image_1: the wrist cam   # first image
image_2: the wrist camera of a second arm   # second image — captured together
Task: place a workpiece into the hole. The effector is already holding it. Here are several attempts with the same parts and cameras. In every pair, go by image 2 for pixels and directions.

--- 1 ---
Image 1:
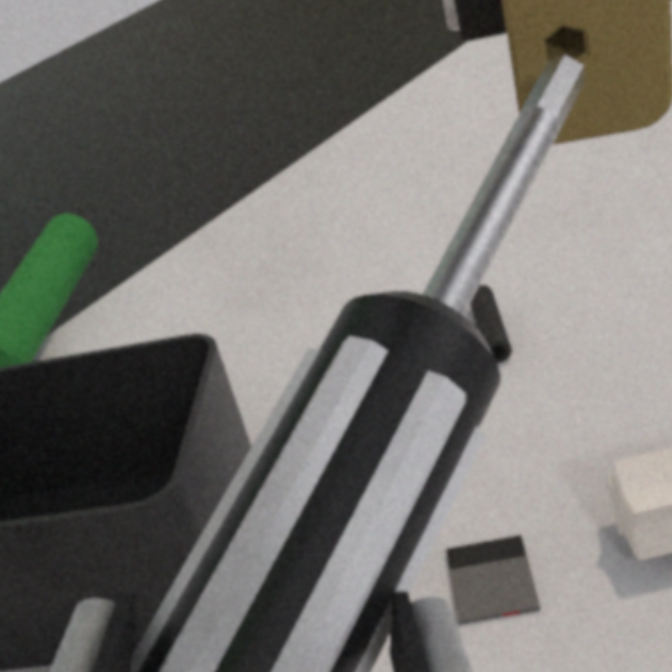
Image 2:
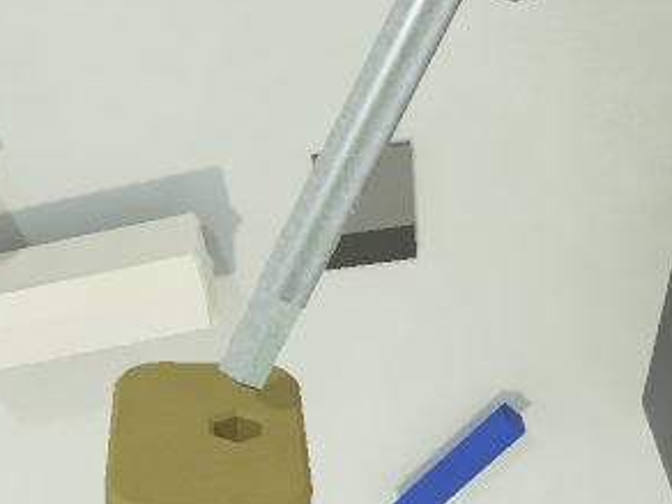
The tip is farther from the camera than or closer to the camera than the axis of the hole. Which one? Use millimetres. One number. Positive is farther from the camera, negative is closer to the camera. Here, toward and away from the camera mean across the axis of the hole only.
+0.1
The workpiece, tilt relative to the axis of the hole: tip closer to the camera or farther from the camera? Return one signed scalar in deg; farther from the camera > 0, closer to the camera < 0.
-14
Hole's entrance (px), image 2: (237, 425)

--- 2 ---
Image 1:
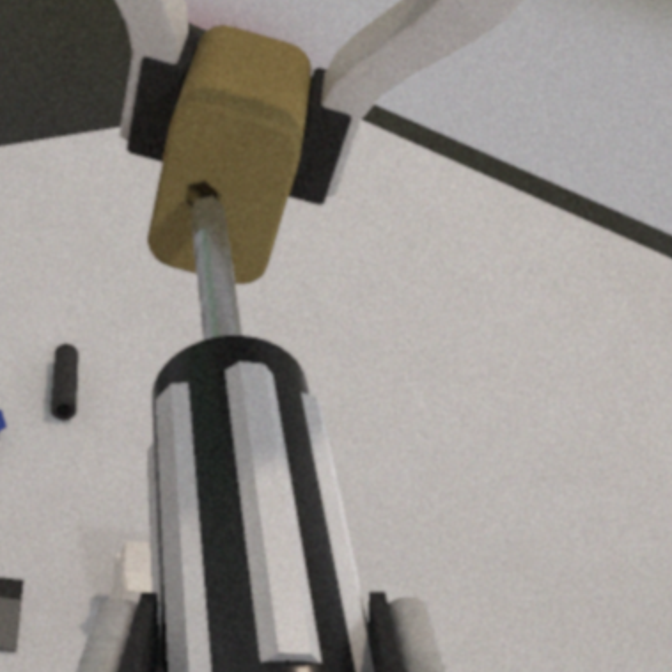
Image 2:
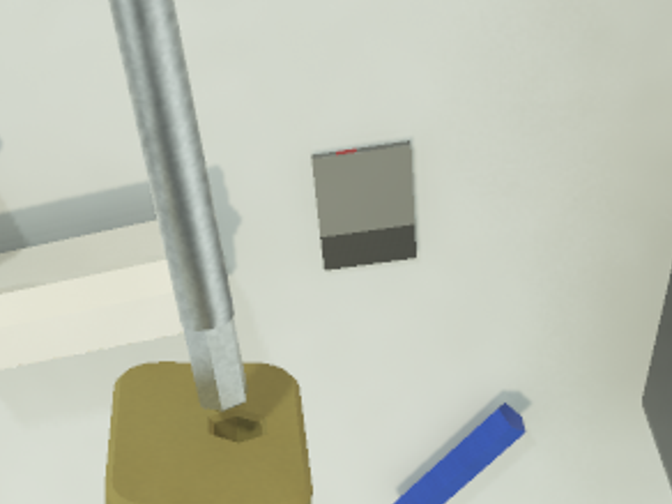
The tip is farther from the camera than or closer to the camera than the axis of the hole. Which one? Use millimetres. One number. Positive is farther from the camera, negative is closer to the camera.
-0.3
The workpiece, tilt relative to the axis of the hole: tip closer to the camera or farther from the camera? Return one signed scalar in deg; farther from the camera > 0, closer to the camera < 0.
+1
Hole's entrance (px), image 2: (237, 425)

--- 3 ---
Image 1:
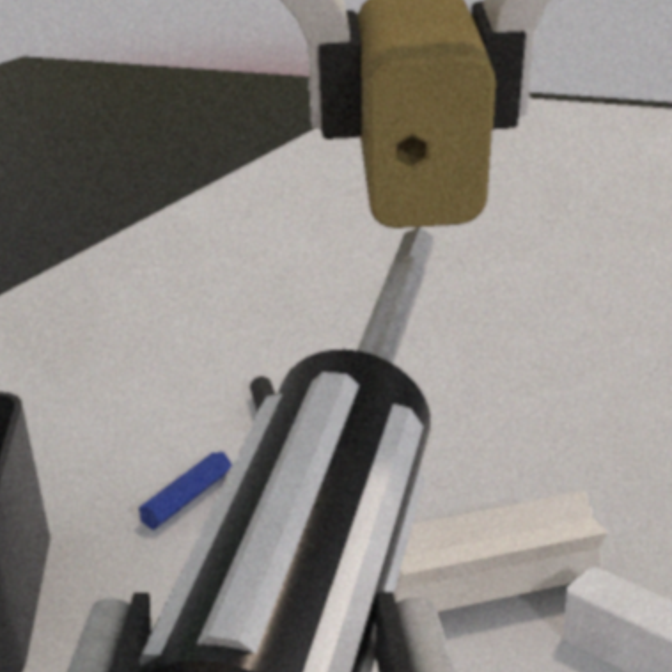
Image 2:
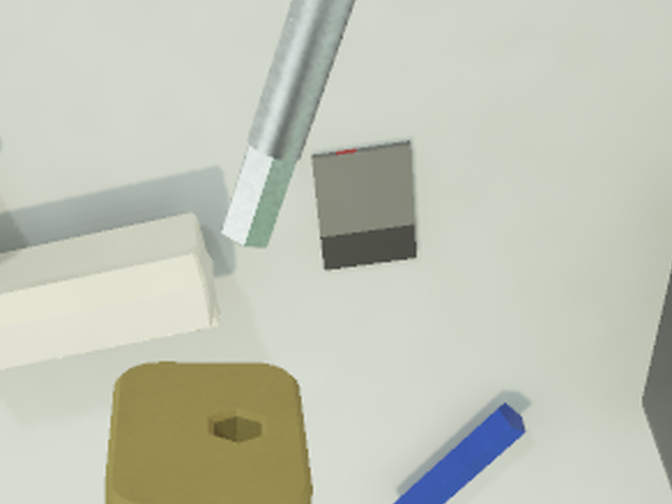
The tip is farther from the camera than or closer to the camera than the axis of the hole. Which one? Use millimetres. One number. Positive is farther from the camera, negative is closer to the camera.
+6.9
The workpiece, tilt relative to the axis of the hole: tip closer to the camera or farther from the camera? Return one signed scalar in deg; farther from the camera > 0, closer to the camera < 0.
0
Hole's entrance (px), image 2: (237, 425)

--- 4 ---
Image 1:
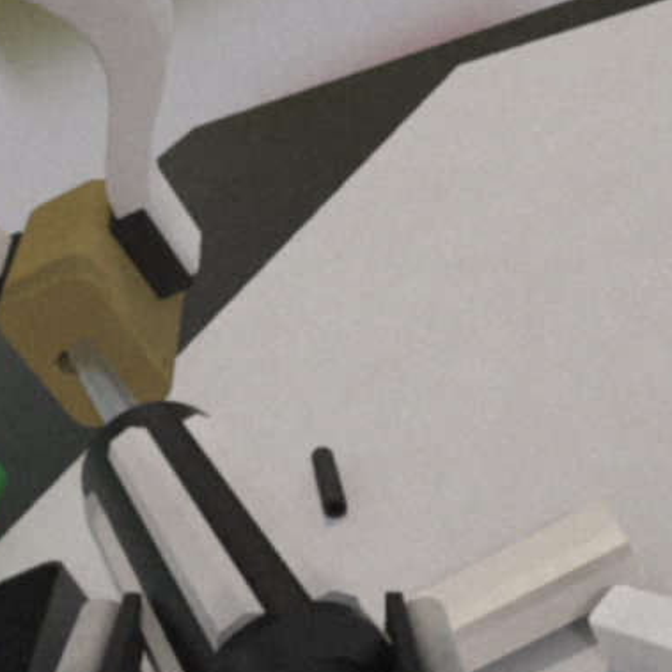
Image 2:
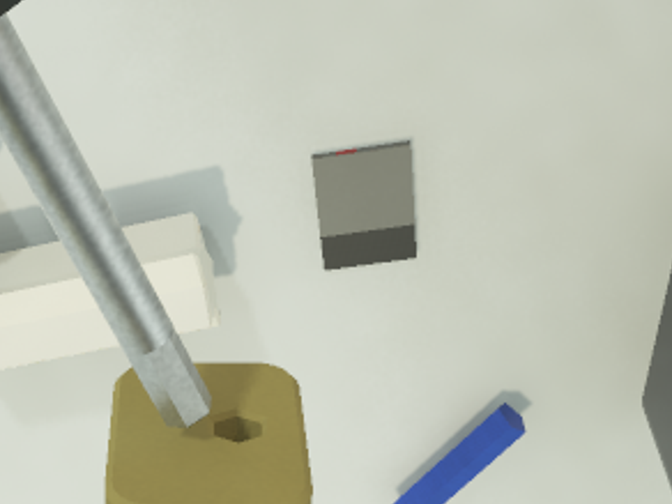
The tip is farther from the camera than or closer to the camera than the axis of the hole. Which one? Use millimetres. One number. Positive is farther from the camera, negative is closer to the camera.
-3.4
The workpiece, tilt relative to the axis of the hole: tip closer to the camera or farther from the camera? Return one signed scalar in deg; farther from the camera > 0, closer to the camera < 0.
+3
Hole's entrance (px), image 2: (237, 425)

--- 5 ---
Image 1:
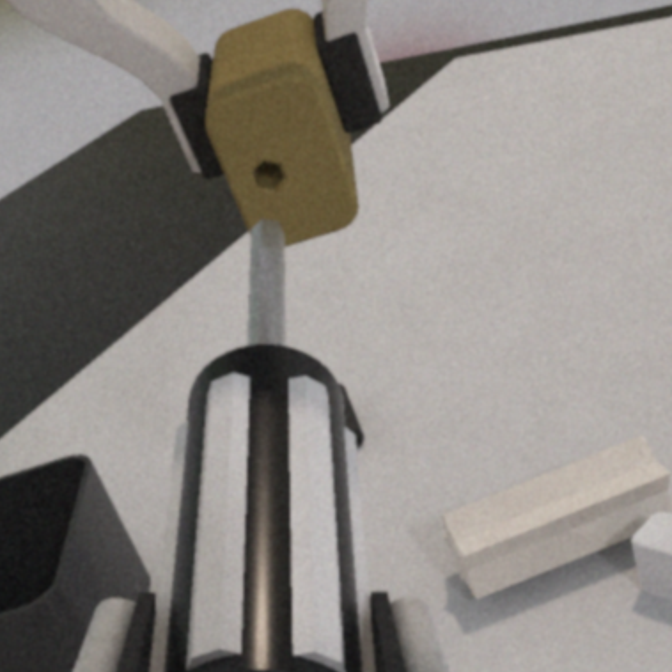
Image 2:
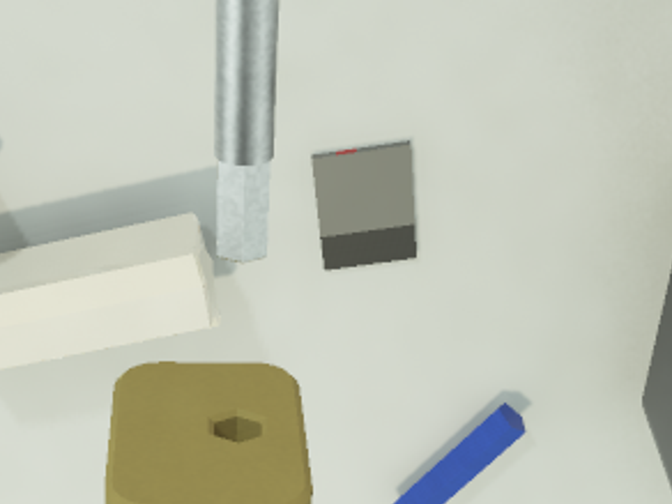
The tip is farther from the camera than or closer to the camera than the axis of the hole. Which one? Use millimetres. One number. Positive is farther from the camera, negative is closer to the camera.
+0.1
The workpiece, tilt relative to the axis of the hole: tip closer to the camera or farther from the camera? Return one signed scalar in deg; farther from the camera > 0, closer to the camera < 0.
0
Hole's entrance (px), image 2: (237, 425)
